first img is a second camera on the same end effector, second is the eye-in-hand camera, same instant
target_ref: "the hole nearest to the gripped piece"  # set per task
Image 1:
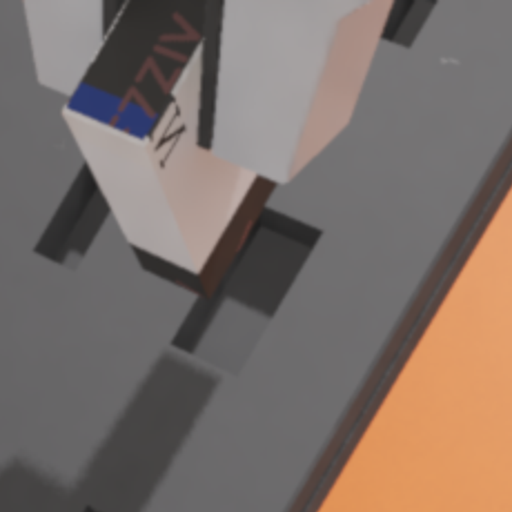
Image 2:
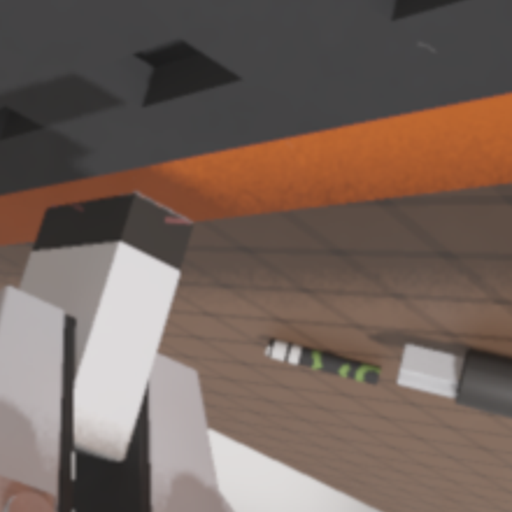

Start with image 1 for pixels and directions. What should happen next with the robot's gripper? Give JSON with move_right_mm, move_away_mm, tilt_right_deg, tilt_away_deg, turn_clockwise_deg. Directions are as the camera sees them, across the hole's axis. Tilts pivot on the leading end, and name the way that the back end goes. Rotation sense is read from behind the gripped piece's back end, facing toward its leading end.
{"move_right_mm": -0.3, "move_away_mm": 0.2, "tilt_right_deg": 0, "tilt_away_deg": 0, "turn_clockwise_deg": 0}
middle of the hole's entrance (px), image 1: (245, 288)
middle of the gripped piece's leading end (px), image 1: (221, 208)
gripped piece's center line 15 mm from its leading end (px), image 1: (185, 100)
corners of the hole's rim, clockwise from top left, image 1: (253, 201), (324, 231), (237, 377), (169, 344)
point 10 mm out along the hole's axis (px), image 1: (228, 237)
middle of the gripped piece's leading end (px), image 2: (117, 213)
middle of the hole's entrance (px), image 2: (158, 75)
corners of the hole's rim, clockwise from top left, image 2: (81, 72), (179, 37), (243, 79), (141, 107)
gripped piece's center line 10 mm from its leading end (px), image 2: (86, 310)
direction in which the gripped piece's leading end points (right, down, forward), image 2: [0.29, -0.92, 0.25]
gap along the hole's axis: 14.9 mm
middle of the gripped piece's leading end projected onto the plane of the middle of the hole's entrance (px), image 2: (161, 76)
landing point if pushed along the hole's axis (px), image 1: (248, 288)
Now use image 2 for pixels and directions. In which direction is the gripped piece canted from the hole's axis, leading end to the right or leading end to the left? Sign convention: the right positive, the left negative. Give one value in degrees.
0
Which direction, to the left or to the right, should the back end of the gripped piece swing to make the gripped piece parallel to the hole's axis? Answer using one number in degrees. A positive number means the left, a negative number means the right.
0
